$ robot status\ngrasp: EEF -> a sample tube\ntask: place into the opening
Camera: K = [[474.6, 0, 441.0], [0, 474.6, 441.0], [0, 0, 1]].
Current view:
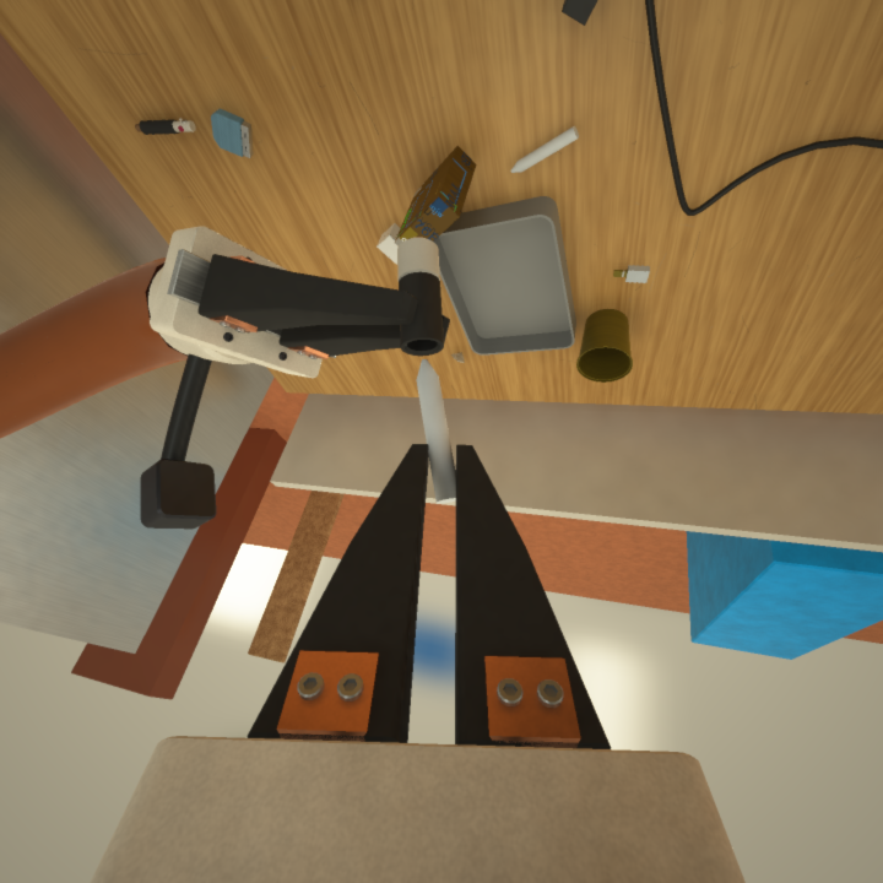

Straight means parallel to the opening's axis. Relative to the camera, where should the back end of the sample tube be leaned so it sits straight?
Away from the camera
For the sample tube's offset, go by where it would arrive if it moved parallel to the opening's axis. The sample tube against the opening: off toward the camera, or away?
away
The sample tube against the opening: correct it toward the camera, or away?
toward the camera
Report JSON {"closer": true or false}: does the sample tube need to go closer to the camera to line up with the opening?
{"closer": true}
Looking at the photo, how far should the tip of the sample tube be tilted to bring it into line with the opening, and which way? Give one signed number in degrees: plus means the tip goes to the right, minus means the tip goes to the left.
6°
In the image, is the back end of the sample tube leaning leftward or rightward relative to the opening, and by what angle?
Rightward, 6°
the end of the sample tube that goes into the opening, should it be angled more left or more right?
right
